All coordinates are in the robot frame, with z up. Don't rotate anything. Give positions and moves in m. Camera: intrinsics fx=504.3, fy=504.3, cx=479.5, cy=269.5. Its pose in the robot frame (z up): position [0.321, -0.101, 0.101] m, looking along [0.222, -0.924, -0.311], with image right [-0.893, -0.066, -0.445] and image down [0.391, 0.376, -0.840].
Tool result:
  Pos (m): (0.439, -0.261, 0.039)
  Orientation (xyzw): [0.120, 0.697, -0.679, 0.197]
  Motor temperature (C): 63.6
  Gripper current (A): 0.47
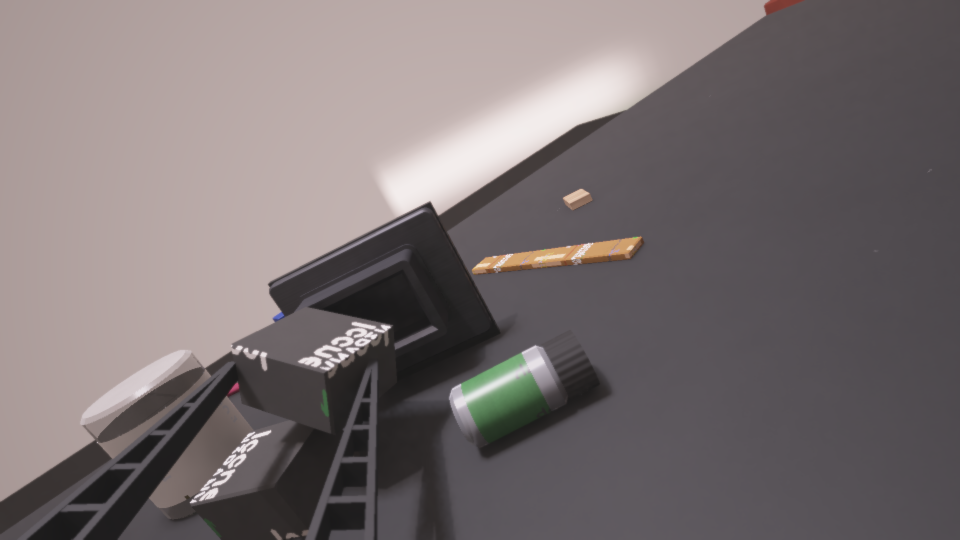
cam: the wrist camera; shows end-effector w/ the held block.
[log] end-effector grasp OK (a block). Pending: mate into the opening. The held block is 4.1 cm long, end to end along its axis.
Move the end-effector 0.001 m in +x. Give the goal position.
(0.440, -0.261, 0.039)
